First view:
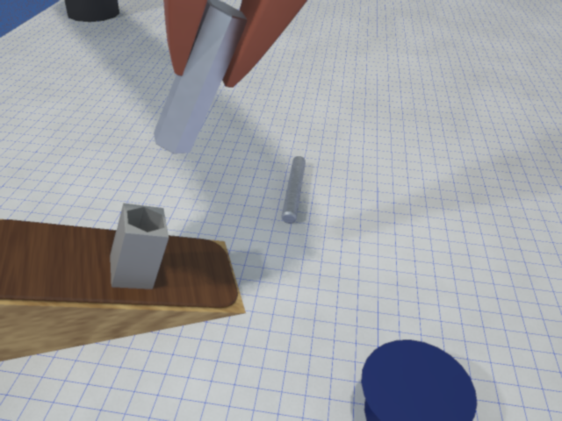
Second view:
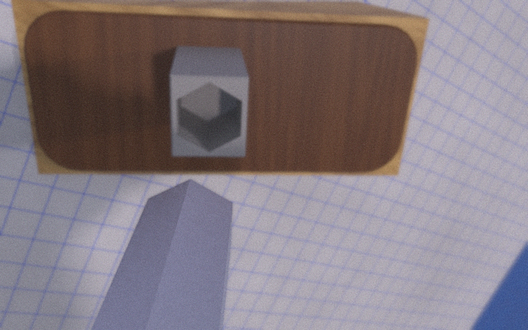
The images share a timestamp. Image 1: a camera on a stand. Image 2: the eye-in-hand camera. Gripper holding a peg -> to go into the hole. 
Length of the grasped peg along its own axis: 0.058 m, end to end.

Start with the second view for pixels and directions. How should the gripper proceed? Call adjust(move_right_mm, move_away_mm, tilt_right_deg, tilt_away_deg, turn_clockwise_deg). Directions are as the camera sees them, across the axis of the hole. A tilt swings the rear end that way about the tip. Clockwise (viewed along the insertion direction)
adjust(3.1, -6.1, 6, 0, 0)
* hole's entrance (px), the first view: (145, 219)
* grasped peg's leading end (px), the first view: (171, 143)
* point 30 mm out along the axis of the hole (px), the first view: (161, 161)
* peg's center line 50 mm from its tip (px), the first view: (218, 30)
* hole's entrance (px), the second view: (209, 118)
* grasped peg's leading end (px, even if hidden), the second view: (191, 219)
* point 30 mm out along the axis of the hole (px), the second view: (209, 175)
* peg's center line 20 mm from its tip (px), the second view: (171, 296)
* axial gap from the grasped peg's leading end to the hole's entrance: 3.5 cm
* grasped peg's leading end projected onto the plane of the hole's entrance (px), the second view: (195, 141)
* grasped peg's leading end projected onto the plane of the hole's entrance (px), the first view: (152, 211)

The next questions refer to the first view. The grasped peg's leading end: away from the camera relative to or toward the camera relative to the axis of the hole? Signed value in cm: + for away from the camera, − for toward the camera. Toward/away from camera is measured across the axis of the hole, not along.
0.7

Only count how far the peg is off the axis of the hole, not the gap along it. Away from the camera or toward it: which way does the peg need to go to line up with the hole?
toward

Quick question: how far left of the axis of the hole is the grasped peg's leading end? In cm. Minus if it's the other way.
-0.2

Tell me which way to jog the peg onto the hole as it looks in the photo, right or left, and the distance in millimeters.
Left, 2 millimeters
